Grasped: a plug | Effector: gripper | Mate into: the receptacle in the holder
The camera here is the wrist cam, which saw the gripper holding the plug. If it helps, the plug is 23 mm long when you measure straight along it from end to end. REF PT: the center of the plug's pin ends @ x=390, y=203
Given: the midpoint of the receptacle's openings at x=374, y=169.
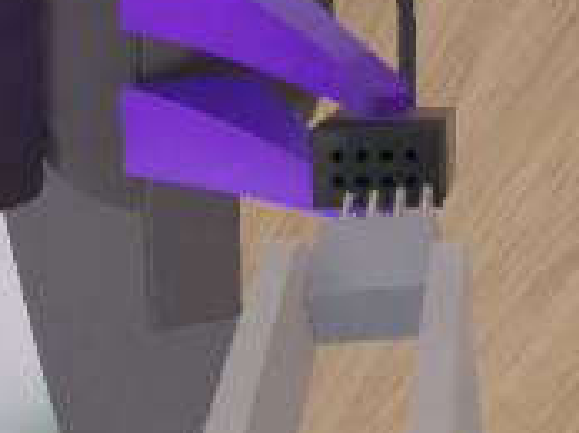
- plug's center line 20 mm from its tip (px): x=372, y=302
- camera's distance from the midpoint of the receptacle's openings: 15.9 cm
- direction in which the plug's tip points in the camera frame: [0.00, -0.60, 0.80]
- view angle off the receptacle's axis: 14°
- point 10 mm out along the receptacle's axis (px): x=361, y=183
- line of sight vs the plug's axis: 37°

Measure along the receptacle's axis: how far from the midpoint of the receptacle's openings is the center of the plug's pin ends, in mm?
Unclear when looking along the axis: probably 3 to 20 mm. A look from the side would help.
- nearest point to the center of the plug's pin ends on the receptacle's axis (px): x=365, y=179
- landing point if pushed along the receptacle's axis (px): x=398, y=192
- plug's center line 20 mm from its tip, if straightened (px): x=364, y=241

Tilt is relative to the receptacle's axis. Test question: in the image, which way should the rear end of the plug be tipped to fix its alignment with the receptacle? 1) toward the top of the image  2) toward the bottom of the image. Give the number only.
1

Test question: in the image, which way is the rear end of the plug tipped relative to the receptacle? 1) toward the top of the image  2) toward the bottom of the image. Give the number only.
2

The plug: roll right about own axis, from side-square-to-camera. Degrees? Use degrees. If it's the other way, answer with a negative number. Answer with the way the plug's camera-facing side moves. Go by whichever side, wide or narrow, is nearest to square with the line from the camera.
-20

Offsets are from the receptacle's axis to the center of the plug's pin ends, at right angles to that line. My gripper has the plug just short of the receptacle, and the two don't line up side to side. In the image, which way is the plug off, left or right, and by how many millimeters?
Right, 3.3 mm

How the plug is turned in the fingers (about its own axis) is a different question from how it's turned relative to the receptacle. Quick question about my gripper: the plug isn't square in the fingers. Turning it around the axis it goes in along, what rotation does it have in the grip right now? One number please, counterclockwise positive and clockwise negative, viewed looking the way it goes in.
6°

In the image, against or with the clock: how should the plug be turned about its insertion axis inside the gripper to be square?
with the clock

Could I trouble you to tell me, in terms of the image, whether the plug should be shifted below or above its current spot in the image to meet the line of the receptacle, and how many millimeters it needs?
Above, 3.3 mm

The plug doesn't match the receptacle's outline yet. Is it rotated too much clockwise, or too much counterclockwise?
It's rotated too much counterclockwise.
